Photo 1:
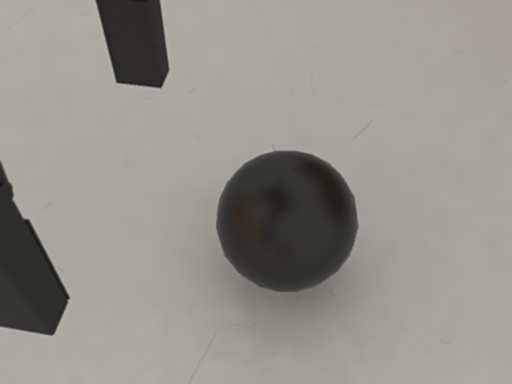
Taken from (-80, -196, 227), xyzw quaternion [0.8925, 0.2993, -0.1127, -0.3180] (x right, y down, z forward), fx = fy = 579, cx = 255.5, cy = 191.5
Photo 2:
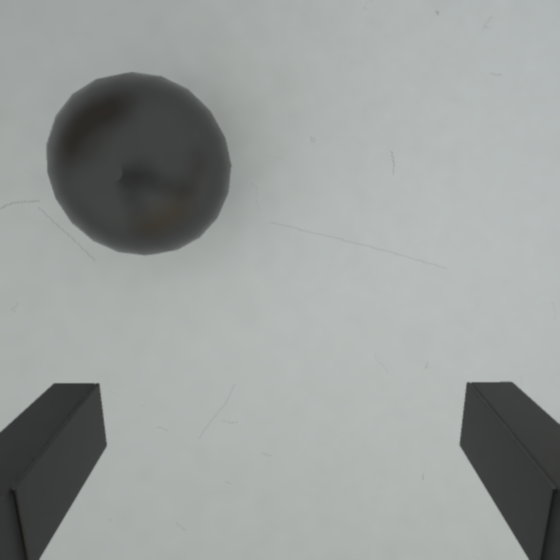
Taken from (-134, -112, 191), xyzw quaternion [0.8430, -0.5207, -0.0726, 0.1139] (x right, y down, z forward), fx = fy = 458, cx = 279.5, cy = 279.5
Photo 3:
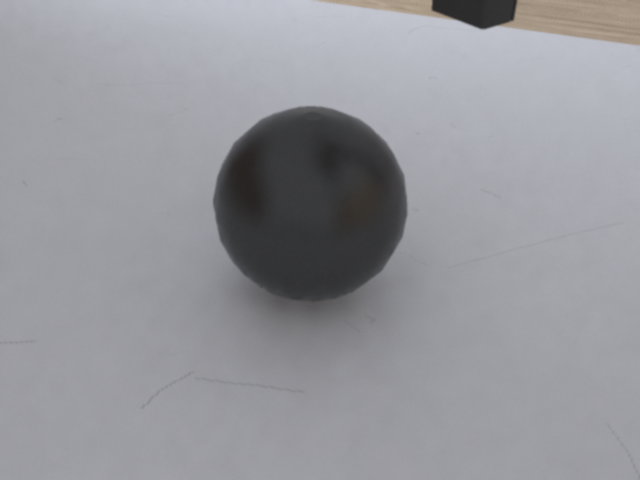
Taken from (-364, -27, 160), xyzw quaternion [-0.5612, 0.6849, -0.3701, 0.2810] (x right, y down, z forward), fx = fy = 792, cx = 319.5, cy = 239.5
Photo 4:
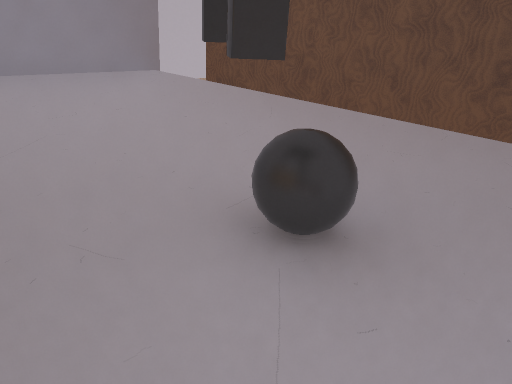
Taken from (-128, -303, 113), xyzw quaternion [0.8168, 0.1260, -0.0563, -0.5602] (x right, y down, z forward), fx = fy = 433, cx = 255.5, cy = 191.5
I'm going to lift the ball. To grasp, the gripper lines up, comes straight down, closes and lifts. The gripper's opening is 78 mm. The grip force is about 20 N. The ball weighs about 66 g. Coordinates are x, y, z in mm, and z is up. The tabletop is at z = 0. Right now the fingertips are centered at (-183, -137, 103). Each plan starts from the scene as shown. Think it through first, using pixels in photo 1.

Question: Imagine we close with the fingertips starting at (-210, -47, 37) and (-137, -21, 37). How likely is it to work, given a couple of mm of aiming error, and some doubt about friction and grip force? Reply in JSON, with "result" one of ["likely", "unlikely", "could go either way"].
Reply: Open fingertips: (230, 124) and (397, 161)
Their height above the table: 37 mm
Way in: clear.
Between the pads: nothing. They close 4 mm to the side of it.
Answer: {"result": "unlikely"}

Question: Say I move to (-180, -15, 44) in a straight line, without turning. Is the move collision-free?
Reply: Path of the gripper's tip: (96, 174) to (323, 103)
Height above the table: 103 mm to 44 mm
After 101 mm, a finger hits the ball at (286, 188).
Answer: No

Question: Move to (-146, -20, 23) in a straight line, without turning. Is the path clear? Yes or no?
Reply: Path of the gripper's tip: (96, 174) to (374, 171)
Height above the table: 103 mm to 23 mm
After 104 mm, a finger hits the ball at (287, 246).
Answer: No

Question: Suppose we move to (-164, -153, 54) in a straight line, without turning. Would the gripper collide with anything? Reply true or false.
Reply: Path of the gripper's tip: (96, 174) to (135, 329)
Height above the table: 103 mm to 54 mm
Nothing is in the way.
Answer: false

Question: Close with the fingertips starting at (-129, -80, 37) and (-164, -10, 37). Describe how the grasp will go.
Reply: Open fingertips: (341, 259) and (356, 121)
Their height above the table: 37 mm
Way in: a finger hits the ball at (322, 250).
Answer: A finger hits the ball on the way in.
